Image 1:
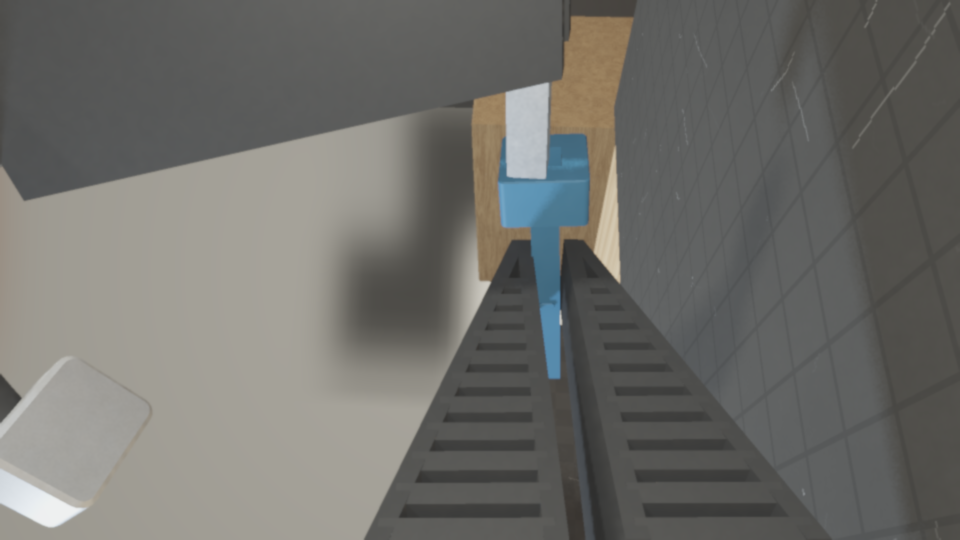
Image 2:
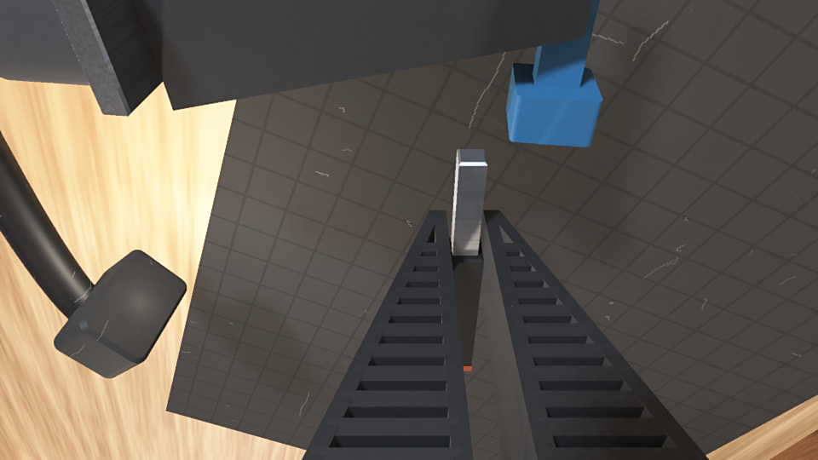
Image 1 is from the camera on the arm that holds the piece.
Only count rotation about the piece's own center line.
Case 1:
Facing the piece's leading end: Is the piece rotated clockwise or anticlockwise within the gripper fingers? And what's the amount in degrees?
Clockwise, 4°

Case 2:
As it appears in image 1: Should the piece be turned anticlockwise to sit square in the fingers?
Yes

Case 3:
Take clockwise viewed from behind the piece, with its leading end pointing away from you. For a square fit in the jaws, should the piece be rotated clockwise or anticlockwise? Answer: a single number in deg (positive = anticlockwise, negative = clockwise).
-4

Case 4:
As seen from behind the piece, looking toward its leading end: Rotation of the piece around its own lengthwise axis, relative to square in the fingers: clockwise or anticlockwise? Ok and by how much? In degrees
Anticlockwise, 4°
